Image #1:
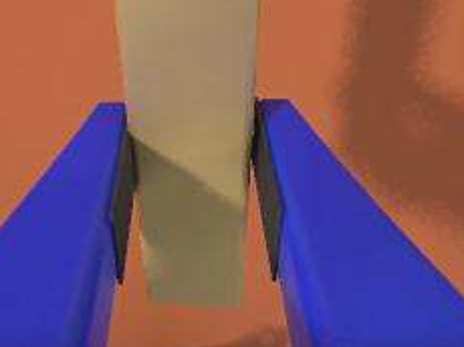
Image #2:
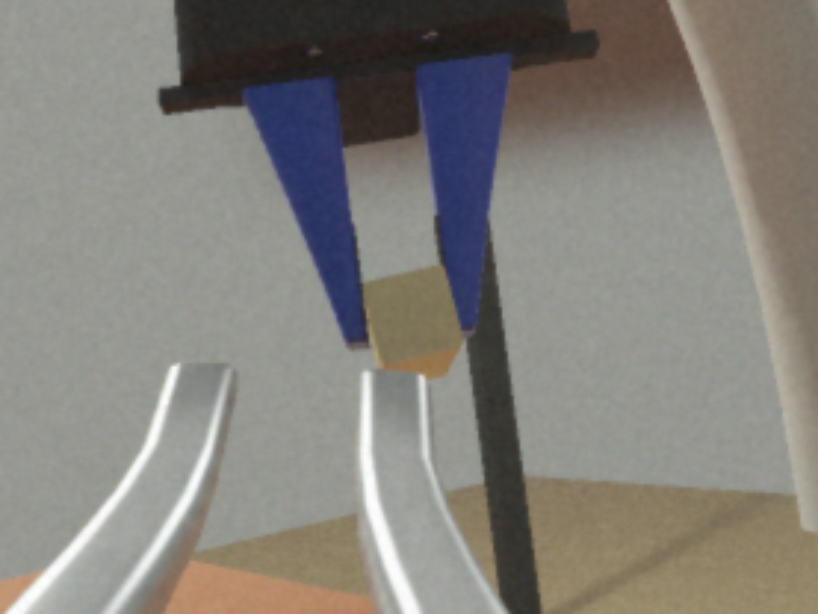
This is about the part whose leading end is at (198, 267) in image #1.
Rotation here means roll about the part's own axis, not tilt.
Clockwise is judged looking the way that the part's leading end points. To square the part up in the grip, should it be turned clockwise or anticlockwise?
Anticlockwise
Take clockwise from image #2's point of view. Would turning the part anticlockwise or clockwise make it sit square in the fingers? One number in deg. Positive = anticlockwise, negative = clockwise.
-7
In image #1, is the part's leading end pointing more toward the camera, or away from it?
Away
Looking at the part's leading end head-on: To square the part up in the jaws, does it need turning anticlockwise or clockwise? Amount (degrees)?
Clockwise, 7°
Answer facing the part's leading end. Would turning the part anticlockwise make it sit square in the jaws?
No
